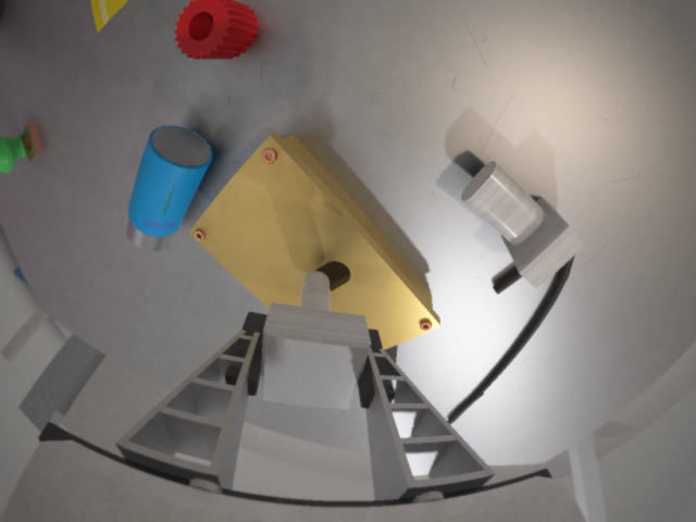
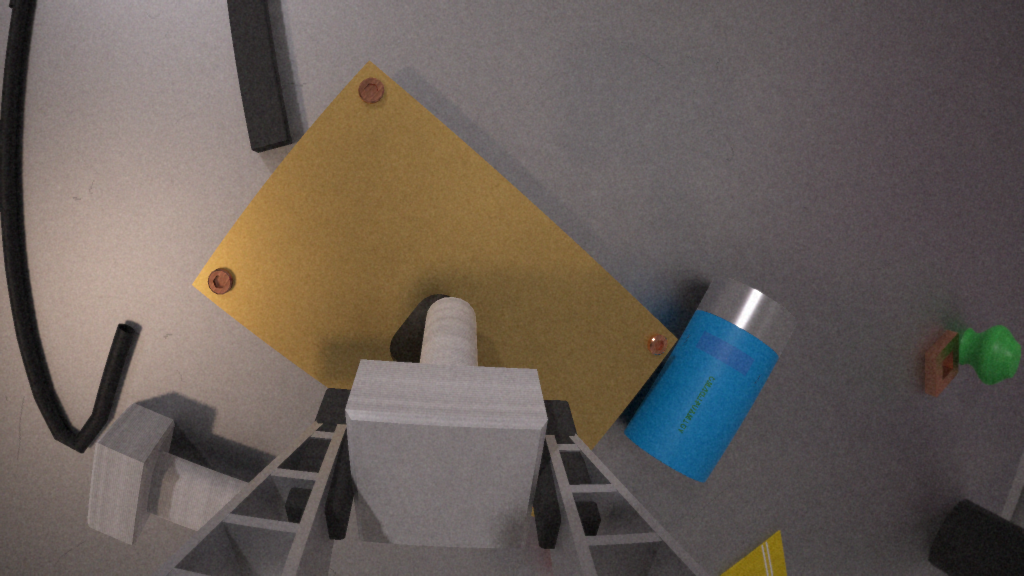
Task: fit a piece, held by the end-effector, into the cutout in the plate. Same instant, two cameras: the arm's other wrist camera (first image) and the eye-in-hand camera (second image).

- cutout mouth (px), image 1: (328, 277)
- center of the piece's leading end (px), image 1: (314, 292)
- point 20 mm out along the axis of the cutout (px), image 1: (317, 308)
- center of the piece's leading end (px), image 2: (450, 337)
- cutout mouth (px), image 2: (427, 334)
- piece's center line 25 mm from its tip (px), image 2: (447, 399)
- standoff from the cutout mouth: 10.0 mm
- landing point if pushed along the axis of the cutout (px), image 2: (442, 327)
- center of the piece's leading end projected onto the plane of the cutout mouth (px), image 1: (319, 278)

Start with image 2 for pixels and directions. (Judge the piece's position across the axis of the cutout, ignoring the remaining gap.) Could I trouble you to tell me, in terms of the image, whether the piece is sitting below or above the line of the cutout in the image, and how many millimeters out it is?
Above, 1.6 mm

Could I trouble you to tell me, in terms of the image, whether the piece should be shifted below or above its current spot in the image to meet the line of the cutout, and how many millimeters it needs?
Below, 1.6 mm

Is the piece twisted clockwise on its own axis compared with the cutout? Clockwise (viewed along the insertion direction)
no

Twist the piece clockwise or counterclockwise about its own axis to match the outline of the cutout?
clockwise

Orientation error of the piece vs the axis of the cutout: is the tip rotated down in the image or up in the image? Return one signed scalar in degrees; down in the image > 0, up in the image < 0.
-13

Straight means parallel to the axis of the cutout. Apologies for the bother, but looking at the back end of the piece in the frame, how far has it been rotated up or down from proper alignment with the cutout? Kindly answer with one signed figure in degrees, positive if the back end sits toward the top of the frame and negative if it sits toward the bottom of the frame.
-13°

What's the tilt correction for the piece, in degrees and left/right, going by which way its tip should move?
12° left

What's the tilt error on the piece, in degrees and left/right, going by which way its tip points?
12° right

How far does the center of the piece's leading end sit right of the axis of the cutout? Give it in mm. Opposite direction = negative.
4.0

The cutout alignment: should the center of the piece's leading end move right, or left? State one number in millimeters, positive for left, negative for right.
4.0

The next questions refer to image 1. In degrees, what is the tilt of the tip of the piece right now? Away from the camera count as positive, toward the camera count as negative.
+16°

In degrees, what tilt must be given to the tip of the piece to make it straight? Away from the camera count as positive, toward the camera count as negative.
-16°
